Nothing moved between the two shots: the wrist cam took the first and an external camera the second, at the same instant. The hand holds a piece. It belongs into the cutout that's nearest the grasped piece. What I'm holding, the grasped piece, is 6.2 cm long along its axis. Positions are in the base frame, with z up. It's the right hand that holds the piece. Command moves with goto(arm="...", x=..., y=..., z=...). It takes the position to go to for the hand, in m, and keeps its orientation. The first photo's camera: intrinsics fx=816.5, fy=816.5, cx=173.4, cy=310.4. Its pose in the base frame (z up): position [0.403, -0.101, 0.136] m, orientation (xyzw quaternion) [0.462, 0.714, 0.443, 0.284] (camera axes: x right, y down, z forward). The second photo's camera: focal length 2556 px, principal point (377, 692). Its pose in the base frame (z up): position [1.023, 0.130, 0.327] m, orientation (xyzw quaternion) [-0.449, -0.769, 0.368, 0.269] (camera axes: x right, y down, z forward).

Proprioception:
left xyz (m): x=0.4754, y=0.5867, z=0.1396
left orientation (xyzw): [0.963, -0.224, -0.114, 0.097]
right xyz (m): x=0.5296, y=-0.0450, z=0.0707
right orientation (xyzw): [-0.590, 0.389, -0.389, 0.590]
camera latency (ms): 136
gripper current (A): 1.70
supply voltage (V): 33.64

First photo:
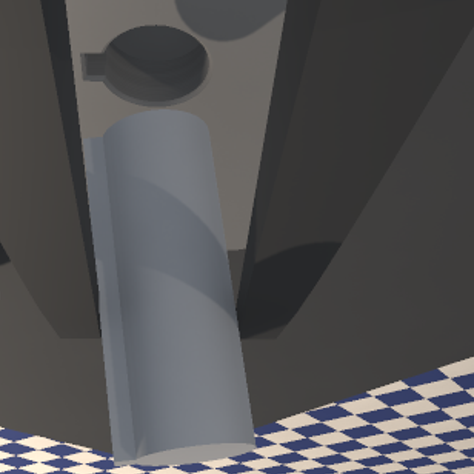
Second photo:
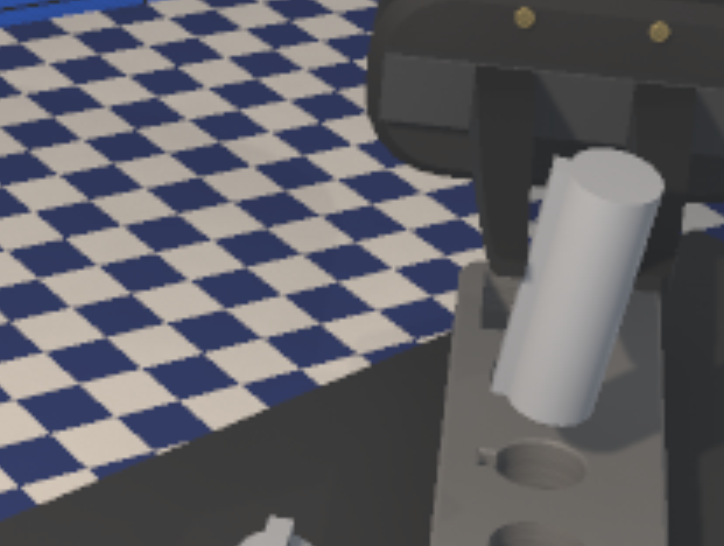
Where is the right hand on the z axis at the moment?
0.0707 m
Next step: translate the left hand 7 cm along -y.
goto(arm="left", x=0.4754, y=0.5167, z=0.1396)
